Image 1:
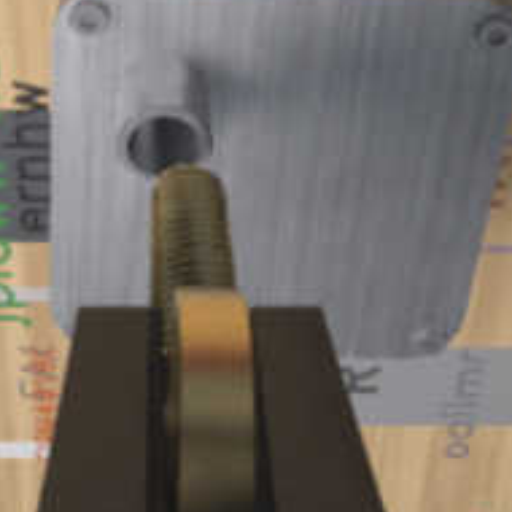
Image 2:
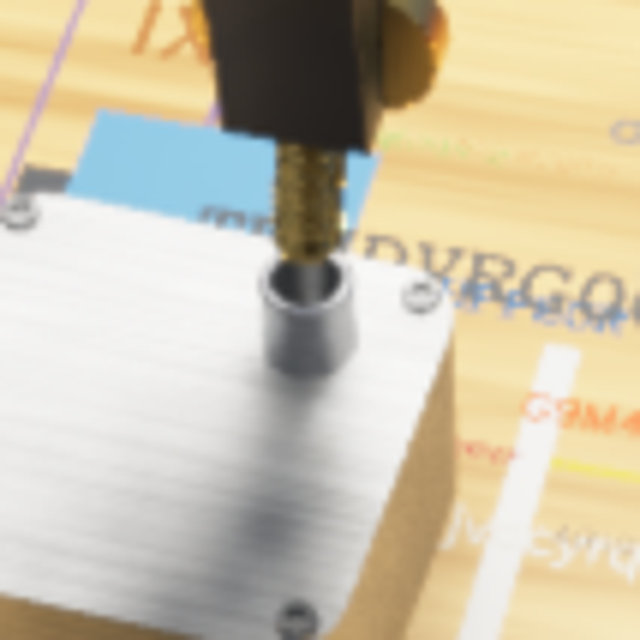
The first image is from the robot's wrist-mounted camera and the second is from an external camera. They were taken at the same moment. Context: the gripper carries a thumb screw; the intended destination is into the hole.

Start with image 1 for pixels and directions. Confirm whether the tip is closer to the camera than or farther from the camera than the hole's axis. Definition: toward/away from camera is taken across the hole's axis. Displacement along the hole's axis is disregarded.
Closer
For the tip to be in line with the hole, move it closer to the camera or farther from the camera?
Farther
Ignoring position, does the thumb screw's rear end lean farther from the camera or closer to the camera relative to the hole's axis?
Closer
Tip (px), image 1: x=188, y=195
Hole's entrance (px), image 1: x=164, y=147
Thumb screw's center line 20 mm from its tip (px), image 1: x=194, y=301
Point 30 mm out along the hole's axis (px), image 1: x=166, y=310
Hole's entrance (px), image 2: x=306, y=278
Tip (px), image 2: x=305, y=239
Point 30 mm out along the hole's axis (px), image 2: x=296, y=131
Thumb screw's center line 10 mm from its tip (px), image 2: x=309, y=191
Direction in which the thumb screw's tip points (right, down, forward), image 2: [-0.04, 0.66, 0.75]
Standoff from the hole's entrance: 11.9 mm
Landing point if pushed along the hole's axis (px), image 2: x=309, y=296
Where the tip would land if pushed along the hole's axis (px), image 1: x=185, y=139
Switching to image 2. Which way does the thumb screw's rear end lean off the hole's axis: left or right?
Right
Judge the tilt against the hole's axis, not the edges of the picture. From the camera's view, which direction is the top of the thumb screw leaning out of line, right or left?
Right
